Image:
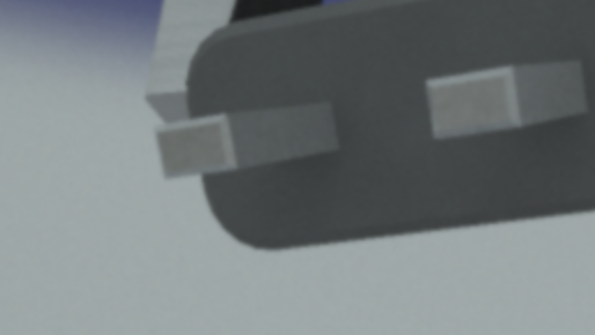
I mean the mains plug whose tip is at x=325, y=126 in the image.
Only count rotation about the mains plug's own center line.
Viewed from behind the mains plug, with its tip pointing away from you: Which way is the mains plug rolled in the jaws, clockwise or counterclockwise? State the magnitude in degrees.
Clockwise, 4°

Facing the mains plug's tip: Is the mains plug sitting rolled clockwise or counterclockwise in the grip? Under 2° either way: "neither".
Counterclockwise

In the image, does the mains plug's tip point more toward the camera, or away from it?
Toward
